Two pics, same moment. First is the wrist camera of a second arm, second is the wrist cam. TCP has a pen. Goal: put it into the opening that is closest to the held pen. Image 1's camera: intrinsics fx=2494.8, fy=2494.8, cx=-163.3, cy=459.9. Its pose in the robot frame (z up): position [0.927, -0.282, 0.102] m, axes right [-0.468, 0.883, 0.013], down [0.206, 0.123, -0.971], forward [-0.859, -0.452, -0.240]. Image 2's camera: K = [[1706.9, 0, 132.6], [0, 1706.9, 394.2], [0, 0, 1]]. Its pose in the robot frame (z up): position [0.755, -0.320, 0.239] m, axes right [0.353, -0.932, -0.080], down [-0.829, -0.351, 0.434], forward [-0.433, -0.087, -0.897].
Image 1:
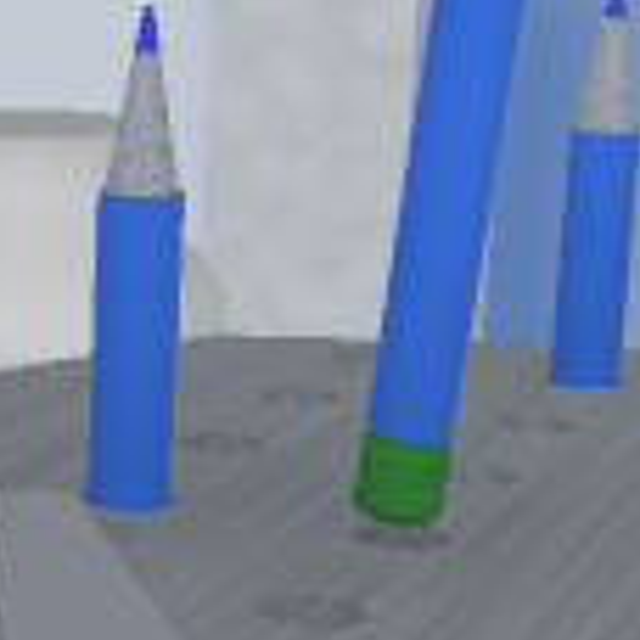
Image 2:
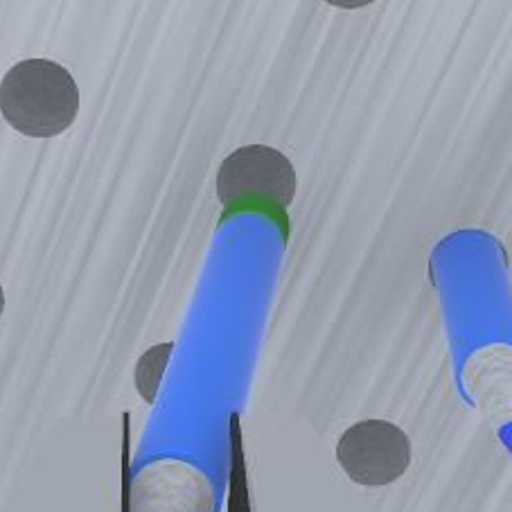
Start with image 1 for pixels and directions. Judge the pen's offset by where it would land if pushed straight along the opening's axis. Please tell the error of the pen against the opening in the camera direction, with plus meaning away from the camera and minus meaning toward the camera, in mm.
+4.9 mm
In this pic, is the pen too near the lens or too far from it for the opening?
Too far
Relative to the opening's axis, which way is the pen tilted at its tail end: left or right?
Right
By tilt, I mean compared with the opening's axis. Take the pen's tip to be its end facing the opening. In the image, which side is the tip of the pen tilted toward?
Left
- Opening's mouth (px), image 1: (400, 536)
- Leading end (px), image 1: (395, 516)
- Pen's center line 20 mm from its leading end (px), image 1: (427, 321)
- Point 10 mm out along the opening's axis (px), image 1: (406, 437)
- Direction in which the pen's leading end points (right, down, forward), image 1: [-0.10, 0.96, 0.25]
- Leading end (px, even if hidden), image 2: (255, 223)
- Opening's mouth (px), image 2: (256, 183)
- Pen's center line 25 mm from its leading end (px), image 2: (231, 300)
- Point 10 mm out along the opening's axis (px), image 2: (254, 210)
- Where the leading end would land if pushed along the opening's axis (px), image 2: (255, 221)
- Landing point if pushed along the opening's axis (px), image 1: (394, 523)
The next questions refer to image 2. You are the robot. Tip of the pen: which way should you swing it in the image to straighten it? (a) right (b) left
b
